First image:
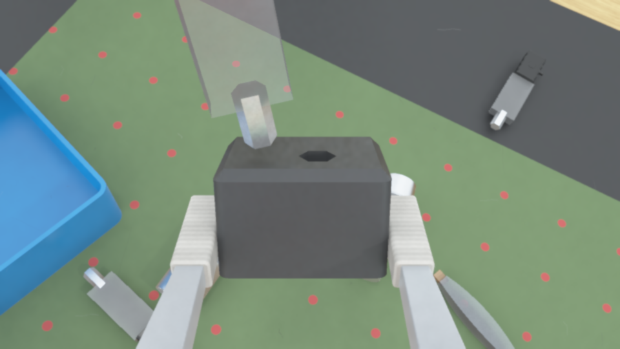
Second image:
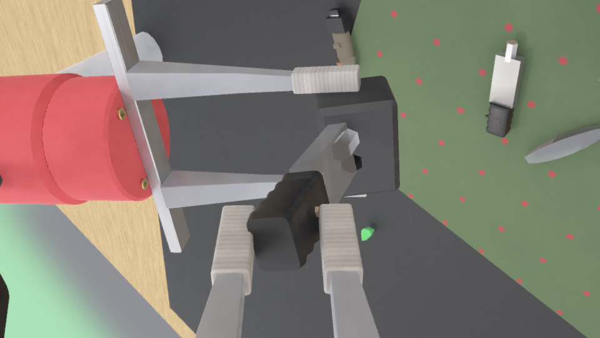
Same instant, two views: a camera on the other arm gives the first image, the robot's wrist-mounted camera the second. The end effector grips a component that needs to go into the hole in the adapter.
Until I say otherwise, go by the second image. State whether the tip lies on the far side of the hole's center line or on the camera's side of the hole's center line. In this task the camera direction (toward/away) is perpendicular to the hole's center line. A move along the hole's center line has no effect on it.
camera's side

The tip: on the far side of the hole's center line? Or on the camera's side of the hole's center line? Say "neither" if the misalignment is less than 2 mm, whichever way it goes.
camera's side

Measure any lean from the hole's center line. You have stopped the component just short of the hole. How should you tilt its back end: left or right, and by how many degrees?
Right, 18°

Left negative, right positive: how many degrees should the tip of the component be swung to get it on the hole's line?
-18°

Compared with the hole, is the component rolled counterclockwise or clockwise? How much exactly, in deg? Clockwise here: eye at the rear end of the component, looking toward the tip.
counterclockwise, 9 degrees

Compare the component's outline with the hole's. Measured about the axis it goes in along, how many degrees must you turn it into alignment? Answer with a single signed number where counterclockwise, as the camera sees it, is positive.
-9 degrees

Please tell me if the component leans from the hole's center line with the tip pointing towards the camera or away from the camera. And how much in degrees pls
away, 11 degrees
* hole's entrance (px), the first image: (317, 156)
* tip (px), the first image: (261, 139)
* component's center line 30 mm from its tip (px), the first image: (229, 16)
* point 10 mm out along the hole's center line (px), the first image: (317, 114)
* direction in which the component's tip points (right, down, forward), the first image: [0.15, 0.76, 0.63]
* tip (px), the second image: (350, 138)
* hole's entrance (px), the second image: (351, 163)
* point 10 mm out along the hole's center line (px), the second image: (354, 177)
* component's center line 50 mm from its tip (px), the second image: (306, 199)
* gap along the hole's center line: 4.0 mm
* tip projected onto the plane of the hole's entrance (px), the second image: (349, 132)
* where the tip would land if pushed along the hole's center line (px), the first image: (261, 156)
